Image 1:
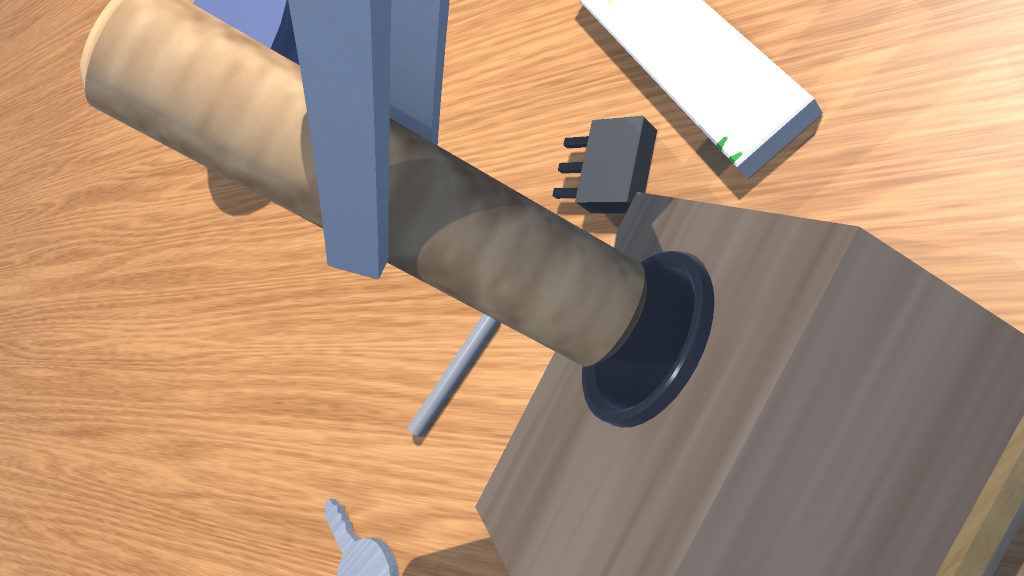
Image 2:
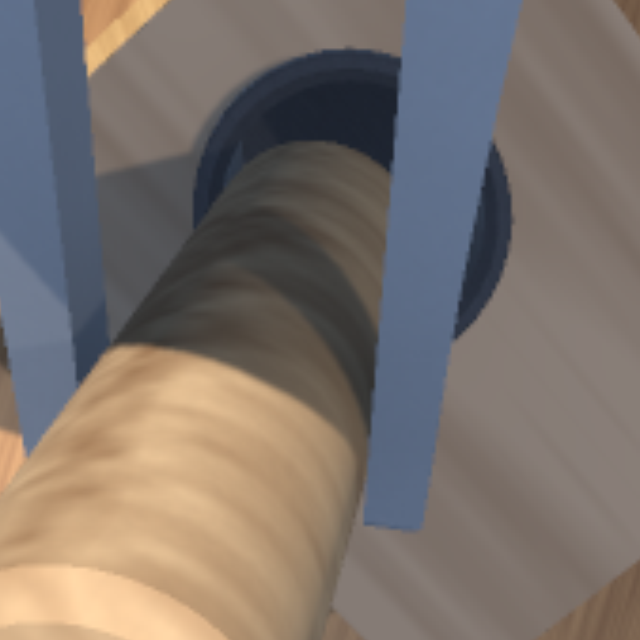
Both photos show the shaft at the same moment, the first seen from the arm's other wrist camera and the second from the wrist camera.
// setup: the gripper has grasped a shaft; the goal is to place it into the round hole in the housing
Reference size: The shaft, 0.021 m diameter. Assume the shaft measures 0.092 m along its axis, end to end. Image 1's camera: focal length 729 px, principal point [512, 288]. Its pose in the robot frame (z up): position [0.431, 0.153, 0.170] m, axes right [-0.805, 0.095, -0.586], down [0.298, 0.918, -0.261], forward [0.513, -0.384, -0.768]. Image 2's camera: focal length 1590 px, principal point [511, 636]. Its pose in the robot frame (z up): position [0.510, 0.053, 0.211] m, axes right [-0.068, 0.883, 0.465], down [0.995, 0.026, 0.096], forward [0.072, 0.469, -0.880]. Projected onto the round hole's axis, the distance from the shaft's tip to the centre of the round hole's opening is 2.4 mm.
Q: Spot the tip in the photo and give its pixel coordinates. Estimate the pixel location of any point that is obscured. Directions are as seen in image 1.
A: [618, 318]

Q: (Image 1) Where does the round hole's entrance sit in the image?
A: [635, 333]

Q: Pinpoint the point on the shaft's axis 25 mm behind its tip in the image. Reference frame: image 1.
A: [497, 251]

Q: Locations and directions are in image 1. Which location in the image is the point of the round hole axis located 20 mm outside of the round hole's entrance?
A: [540, 286]

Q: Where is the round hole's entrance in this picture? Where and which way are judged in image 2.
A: [354, 221]

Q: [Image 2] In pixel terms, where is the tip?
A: [320, 243]

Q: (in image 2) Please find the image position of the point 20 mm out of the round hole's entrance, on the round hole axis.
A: [354, 270]

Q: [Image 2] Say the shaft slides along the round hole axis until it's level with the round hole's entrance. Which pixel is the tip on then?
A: [321, 237]

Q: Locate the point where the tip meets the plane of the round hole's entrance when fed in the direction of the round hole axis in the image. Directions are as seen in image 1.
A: [628, 323]

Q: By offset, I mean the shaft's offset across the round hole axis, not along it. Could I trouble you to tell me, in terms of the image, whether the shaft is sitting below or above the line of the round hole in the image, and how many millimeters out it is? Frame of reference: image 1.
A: Above, 1.0 mm

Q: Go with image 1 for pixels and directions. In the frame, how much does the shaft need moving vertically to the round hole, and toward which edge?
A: 1.0 mm, toward the bottom edge

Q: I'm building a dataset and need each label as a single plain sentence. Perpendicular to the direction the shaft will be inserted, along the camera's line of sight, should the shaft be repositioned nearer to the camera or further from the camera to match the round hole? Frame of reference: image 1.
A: It should be repositioned nearer to the camera.

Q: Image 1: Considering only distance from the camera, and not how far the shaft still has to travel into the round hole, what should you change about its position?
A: Move it closer to the camera

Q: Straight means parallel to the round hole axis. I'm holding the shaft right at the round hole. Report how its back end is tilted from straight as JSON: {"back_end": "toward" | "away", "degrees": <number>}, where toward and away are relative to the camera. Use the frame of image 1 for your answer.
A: {"back_end": "away", "degrees": 8}

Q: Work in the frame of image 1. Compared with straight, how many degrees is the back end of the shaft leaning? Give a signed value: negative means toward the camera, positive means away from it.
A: +8°

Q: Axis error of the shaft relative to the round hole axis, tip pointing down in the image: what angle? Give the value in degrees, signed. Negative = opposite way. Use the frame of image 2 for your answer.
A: -3

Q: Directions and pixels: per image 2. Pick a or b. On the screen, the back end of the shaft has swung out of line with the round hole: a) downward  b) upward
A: a
